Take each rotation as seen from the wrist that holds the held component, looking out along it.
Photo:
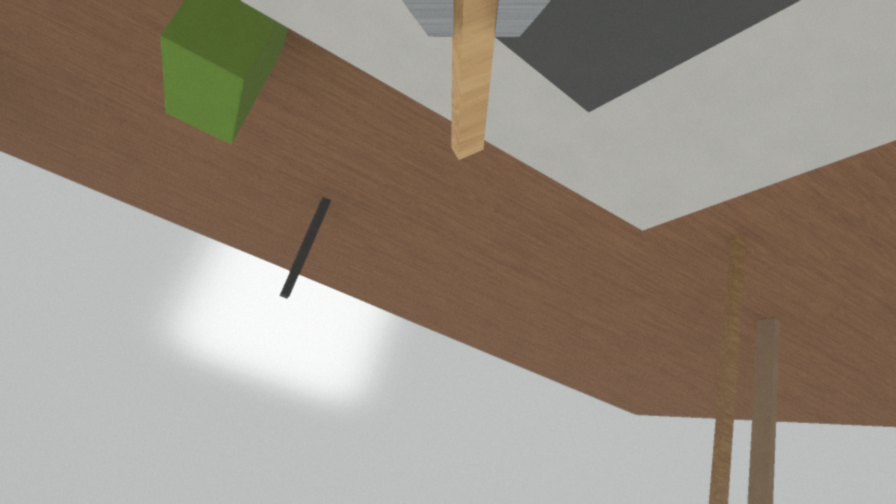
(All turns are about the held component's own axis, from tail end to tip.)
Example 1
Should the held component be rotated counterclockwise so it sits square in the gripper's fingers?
No
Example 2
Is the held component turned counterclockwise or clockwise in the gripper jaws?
Counterclockwise
